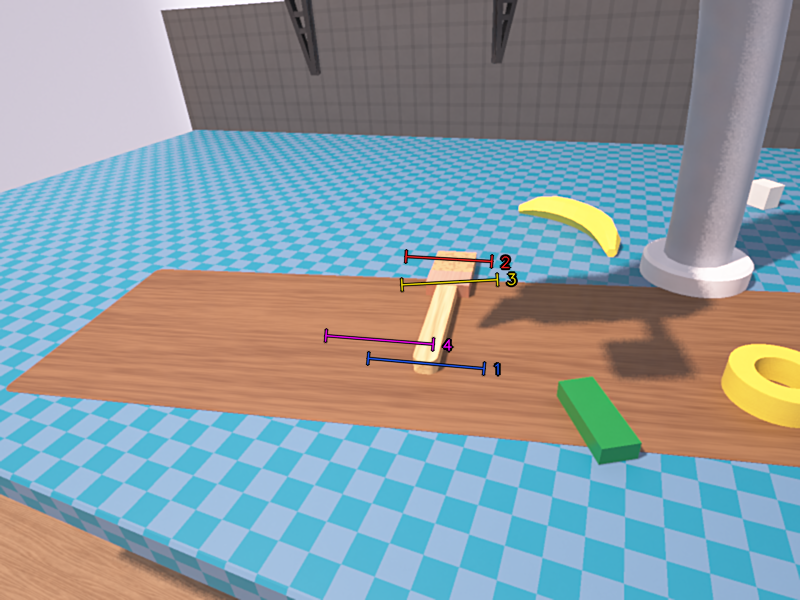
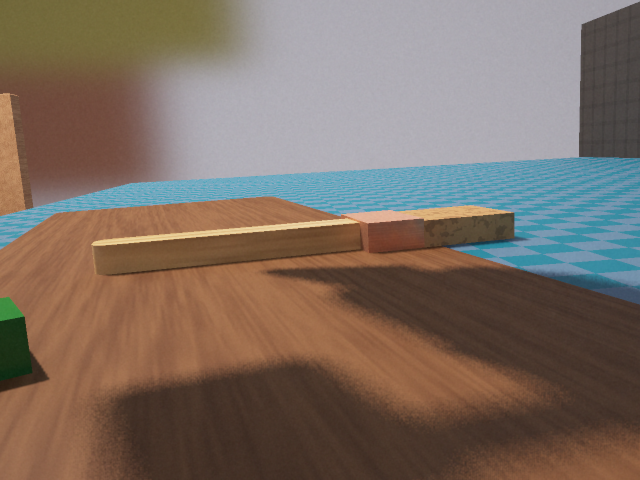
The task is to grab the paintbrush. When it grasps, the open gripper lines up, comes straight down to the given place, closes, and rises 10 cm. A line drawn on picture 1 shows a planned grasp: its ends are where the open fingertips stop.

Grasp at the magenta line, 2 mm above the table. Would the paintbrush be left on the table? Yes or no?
Yes

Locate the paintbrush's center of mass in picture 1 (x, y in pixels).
(446, 293)
